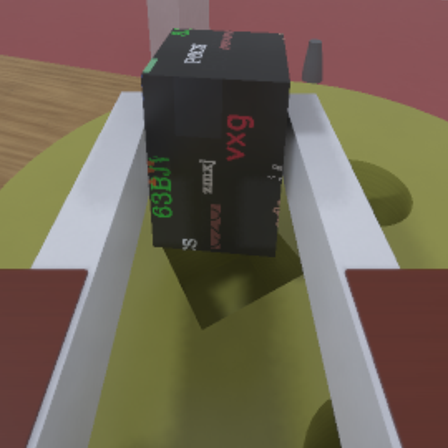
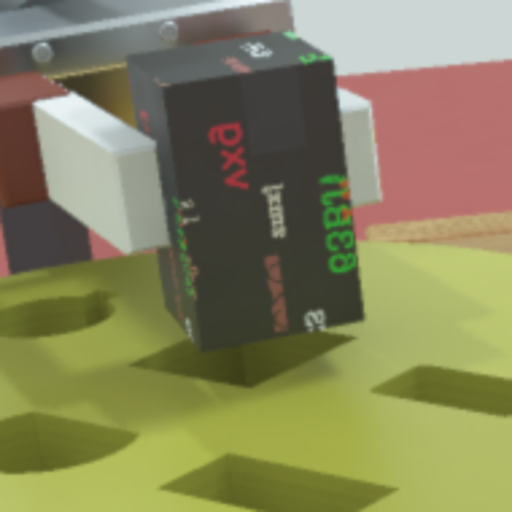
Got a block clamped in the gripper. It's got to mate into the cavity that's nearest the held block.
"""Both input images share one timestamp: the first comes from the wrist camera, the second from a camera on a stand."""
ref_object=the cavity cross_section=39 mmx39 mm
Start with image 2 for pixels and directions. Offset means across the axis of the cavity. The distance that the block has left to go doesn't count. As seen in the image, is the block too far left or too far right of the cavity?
Too far right
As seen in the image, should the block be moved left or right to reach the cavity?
Left
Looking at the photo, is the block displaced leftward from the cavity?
No
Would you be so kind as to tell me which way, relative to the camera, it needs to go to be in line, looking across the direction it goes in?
Away from the camera
